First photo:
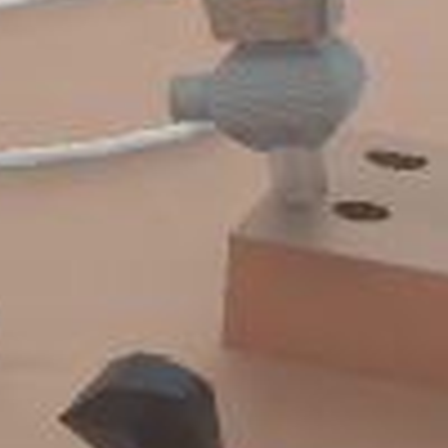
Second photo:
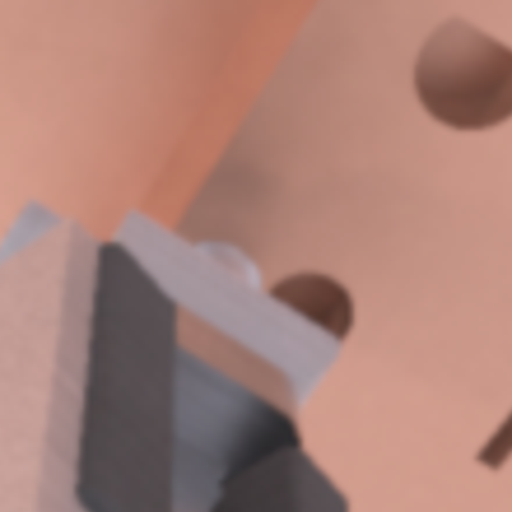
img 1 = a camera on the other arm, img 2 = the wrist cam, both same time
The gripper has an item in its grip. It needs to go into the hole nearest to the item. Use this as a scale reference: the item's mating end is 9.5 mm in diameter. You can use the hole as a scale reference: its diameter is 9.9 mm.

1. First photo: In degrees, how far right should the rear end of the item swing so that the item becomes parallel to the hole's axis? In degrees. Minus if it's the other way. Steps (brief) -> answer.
Tip at (300, 196)
30 mm back along its center line: (278, 18)
If it were straight, that would be at (316, 19)
The difference has a component of 38.3 px left
At about 6.24 px/mm, that's 38.3 / 6.24 = 6.1 mm
Its rear end leans asin(6.1 / 30) = 12° that way, so its tip points right
Final answer: 12
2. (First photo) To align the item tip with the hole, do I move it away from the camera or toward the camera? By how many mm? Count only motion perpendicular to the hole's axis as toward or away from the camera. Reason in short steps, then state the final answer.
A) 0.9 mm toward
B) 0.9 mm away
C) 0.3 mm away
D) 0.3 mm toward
The first photo: tip at (300, 196), hole at (361, 211)
The second photo: tip at (215, 286), hole at (306, 315)
Let g be the gap along the axis, d the offset away from the first photo's camera, and s the offset to the right in the first photo
s ≈ -10.3 mm
In the first photo it looks 1.4 mm out along the axis: 0.94 g + 0.35 d + 0.01 s = 1.4
In the second photo it looks -4.6 mm out along the axis: 0.47 g - 0.77 d + 0.44 s = -4.6
Solving: g = 1.3 mm, d = 0.9 mm
Final answer: A
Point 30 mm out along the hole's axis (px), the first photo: (379, 35)
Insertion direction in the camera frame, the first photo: [-0.05, 0.93, 0.37]
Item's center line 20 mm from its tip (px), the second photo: (183, 361)
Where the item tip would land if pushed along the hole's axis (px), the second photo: (214, 280)
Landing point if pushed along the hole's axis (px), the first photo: (299, 203)
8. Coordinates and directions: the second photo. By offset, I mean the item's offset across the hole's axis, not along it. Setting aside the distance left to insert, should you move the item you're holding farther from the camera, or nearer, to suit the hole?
Farther
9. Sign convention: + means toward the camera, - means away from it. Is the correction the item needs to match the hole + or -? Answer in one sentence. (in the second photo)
The correction is -.
